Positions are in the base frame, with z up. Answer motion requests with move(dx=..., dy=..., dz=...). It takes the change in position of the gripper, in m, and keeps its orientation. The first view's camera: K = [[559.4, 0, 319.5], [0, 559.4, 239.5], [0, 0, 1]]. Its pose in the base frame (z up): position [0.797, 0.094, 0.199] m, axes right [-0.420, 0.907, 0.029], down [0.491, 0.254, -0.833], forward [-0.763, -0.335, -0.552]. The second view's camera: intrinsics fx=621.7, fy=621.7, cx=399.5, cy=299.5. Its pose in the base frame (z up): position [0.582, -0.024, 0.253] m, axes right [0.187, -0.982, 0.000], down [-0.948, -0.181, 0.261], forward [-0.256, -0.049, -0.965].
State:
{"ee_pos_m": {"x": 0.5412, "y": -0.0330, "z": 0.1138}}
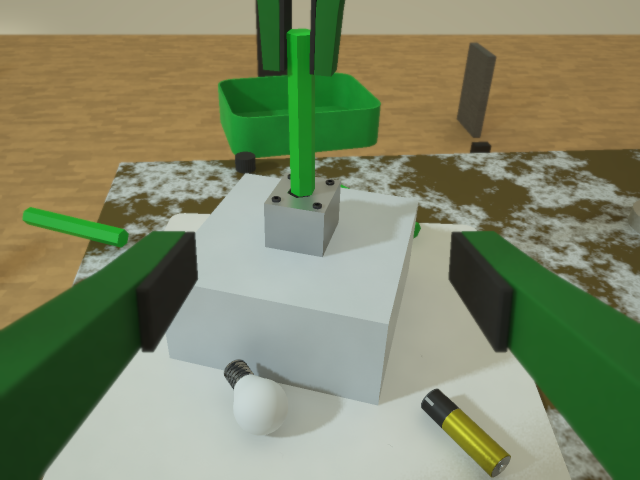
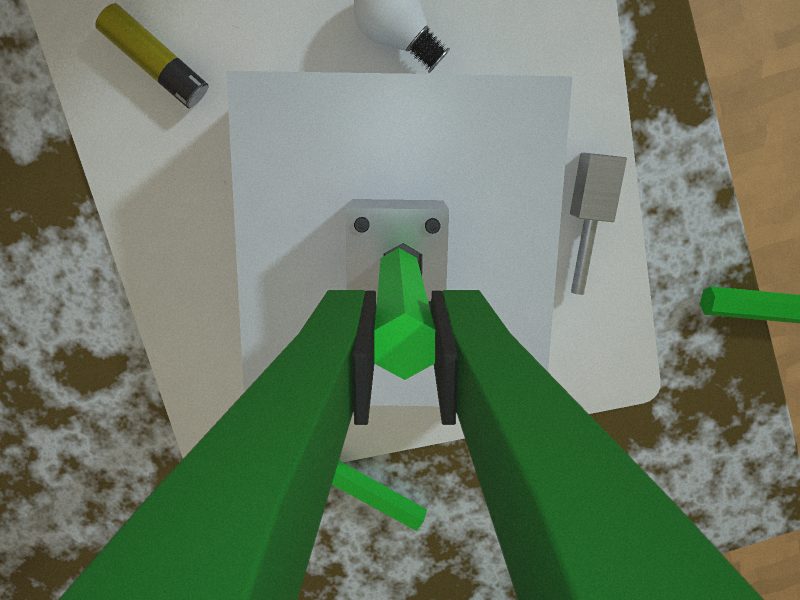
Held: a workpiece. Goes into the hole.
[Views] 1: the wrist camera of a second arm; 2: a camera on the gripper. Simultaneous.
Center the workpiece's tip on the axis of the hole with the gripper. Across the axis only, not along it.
move(dx=0.0012, dy=-0.0011, dz=0.0000)
